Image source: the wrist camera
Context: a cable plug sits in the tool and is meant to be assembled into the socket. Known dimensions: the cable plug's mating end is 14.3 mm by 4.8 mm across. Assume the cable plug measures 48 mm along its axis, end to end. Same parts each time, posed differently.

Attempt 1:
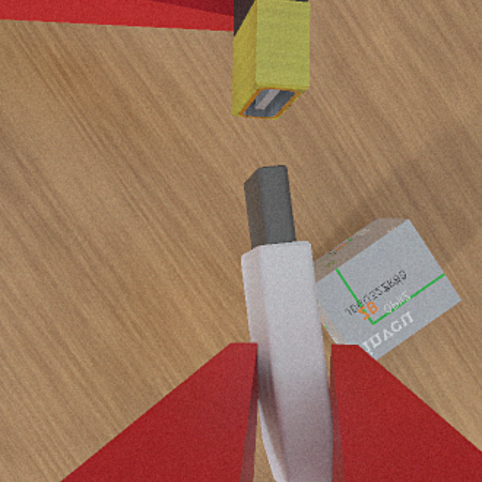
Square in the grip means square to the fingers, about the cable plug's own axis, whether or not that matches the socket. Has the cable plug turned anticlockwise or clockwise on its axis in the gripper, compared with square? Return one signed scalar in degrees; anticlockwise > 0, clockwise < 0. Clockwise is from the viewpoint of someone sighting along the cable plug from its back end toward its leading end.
-13
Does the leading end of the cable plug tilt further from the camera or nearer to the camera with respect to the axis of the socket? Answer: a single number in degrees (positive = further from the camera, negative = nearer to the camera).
-2
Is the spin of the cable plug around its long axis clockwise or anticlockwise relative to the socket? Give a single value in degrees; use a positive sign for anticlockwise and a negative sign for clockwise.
+3
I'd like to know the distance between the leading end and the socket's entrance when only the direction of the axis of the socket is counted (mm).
9.5 mm

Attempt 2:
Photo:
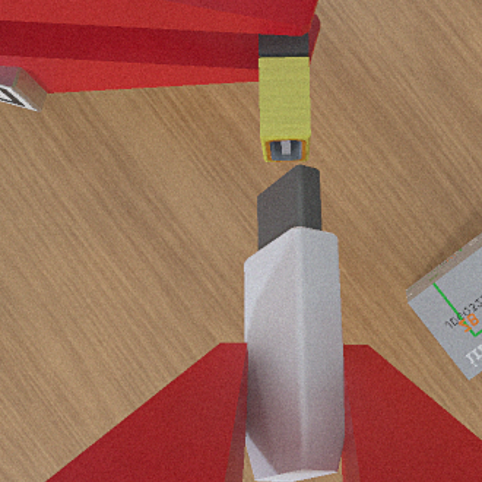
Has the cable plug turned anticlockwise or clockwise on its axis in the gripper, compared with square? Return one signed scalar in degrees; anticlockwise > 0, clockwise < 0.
-31
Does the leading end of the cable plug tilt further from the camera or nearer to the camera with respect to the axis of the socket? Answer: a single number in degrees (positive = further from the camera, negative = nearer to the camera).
+16
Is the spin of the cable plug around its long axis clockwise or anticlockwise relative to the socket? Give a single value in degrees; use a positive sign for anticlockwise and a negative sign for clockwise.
-32
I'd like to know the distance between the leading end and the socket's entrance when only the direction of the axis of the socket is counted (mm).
4.5 mm

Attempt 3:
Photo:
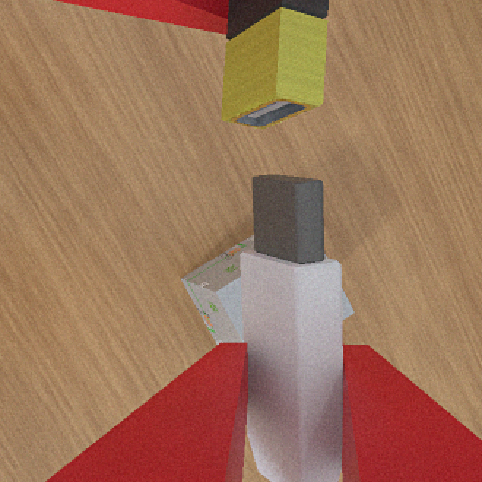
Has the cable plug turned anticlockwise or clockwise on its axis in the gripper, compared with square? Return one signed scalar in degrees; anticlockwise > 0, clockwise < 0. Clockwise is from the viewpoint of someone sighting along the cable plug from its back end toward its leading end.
-32
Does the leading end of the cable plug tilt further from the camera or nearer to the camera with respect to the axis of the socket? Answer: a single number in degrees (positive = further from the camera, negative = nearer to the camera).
-17
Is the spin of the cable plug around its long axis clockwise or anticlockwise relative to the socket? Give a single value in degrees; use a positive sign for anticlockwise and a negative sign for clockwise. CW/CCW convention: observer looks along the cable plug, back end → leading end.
-1
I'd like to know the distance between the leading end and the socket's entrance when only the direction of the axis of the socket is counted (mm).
9.7 mm

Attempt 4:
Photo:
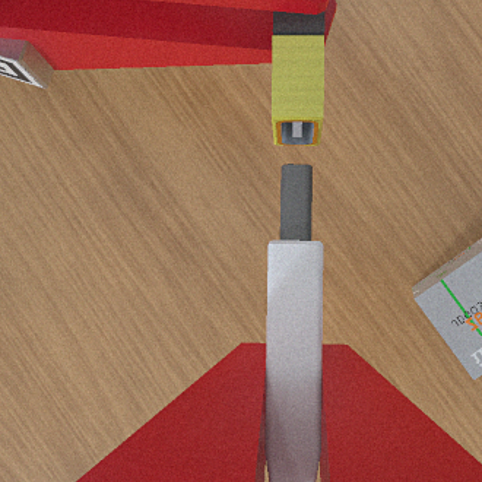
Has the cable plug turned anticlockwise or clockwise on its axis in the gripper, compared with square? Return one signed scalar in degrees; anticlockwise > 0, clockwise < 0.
0
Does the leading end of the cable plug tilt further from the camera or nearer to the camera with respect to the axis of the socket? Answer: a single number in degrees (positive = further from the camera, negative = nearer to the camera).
0
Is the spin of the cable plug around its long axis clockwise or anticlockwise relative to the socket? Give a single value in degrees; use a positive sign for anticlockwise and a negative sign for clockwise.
0
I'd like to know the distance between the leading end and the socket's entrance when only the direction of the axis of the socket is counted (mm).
6.4 mm

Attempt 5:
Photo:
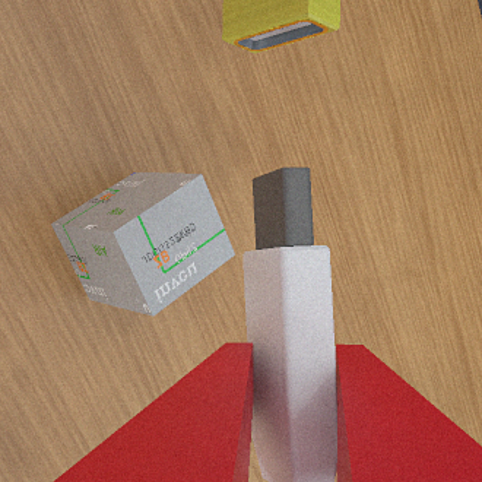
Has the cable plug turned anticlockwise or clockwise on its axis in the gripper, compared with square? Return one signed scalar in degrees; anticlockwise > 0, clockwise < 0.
-23
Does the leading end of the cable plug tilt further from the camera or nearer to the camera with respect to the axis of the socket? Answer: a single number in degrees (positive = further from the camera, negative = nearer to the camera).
-5
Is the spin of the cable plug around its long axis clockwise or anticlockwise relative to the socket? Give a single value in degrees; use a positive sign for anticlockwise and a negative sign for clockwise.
+29
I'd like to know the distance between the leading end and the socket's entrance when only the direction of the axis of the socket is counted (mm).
21.3 mm
